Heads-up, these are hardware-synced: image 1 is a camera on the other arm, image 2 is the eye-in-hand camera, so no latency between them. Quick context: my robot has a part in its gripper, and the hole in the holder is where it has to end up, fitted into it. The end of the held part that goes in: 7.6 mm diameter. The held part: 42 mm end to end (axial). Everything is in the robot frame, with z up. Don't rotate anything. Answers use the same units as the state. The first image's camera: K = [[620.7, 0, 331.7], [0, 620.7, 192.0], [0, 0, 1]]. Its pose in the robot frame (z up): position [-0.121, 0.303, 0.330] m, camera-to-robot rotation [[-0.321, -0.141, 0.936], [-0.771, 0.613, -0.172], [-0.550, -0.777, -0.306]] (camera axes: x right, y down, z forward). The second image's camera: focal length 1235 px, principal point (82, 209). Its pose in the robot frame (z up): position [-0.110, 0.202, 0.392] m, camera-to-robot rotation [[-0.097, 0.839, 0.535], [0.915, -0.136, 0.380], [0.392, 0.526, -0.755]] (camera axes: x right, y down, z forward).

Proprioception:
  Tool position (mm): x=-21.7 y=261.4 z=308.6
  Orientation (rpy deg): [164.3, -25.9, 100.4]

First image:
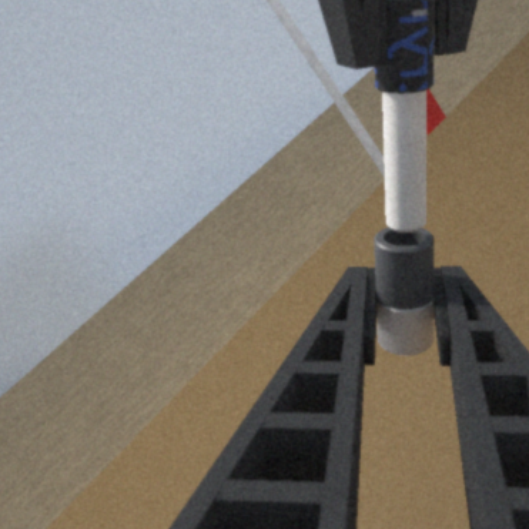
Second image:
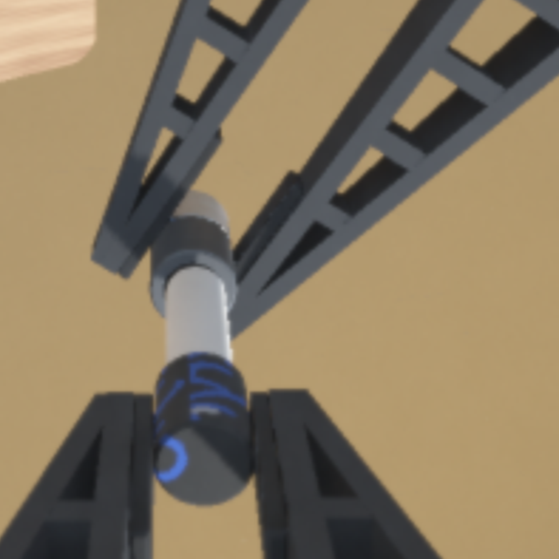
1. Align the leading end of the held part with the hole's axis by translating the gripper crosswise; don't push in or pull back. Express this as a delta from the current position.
x=1.3 y=-0.2 z=0.2
